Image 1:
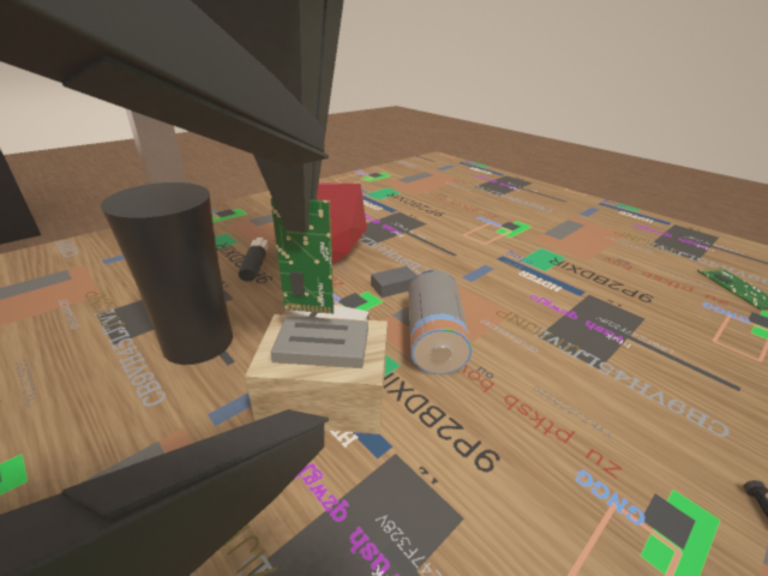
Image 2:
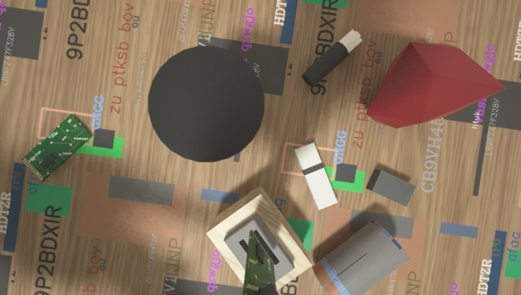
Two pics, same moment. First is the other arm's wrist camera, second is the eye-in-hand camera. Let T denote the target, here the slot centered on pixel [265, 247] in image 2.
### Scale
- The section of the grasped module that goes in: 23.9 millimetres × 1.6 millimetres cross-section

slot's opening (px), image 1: (321, 326)
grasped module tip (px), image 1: (309, 311)
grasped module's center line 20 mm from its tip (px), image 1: (306, 275)
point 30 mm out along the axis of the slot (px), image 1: (317, 273)
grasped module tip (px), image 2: (261, 246)
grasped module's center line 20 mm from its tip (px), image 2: (261, 265)
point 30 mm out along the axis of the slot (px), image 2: (267, 276)
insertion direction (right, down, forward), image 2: [-0.01, -0.01, 1.00]
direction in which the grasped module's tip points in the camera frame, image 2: [-0.01, -0.01, 1.00]
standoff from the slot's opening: 8.4 mm
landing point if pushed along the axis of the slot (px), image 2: (261, 240)
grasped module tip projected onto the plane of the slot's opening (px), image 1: (310, 325)

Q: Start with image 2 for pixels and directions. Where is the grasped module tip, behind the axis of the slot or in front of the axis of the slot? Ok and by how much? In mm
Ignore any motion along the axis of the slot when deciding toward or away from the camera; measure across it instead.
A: 4.8 mm in front

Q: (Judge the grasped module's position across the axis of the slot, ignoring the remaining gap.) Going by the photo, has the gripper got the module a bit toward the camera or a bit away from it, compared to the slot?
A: A bit toward the camera, 4.8 mm.

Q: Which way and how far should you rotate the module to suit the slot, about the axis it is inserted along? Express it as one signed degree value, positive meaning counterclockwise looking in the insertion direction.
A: +3°

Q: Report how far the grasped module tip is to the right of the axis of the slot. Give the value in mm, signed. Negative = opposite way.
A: -2.6

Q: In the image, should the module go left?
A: No

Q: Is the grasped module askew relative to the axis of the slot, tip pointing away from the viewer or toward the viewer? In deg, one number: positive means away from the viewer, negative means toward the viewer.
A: 0
